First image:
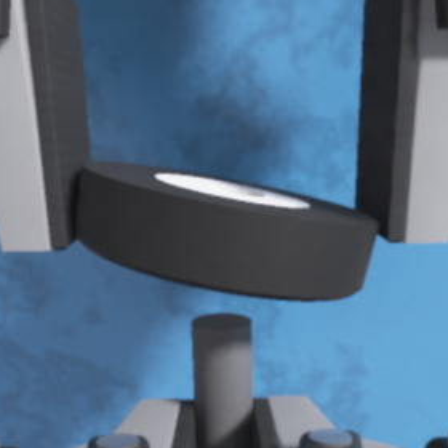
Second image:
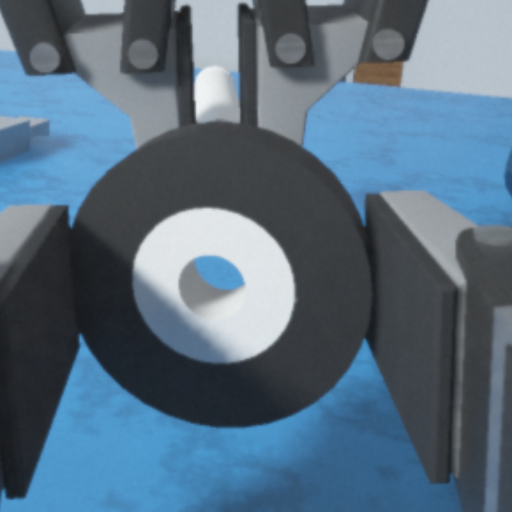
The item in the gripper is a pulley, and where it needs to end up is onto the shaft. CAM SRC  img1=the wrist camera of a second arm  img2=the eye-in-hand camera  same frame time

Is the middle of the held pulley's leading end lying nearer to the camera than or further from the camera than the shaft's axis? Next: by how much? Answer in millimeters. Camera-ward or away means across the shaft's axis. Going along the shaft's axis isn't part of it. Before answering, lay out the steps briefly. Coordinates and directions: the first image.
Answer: The first image: leading end at (220, 259), shaft at (221, 321)
The second image: leading end at (225, 260), shaft at (222, 212)
Let g be the gap along the axis, d the offset away from the first image's camera, and s the offset to the right in the first image
s ≈ 0.0 mm
In the first image it looks 8.7 mm out along the axis: 0.96 g + 0.28 d = 8.7
In the second image it looks 6.8 mm out along the axis: 0.3 g + 0.95 d - 0.03 s = 6.8
Solving: g = 7.7 mm, d = 4.7 mm
Final answer: 4.7 mm further

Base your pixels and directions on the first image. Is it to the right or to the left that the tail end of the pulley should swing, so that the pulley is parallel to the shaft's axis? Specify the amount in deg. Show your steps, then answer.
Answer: Leading end at (220, 259)
10 mm back along its center line: (233, 187)
If it were straight, that would be at (218, 185)
The difference has a component of 14.9 px to the right
At about 7.38 px/mm, that's 14.9 / 7.38 = 2.0 mm
Its tail end leans asin(2.0 / 10) = 12° that way, so its leading end points to the left
Final answer: 12 degrees left
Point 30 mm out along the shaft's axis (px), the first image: (216, 85)
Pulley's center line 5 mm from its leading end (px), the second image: (218, 273)
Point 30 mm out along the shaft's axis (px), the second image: (228, 295)
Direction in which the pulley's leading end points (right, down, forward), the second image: [0.20, -0.21, 0.96]
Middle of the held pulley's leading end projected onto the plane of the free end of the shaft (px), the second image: (223, 241)
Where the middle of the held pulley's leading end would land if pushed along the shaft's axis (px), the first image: (221, 312)

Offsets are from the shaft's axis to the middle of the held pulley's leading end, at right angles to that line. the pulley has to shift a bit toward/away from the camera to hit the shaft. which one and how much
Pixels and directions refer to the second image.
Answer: toward, 4.6 mm
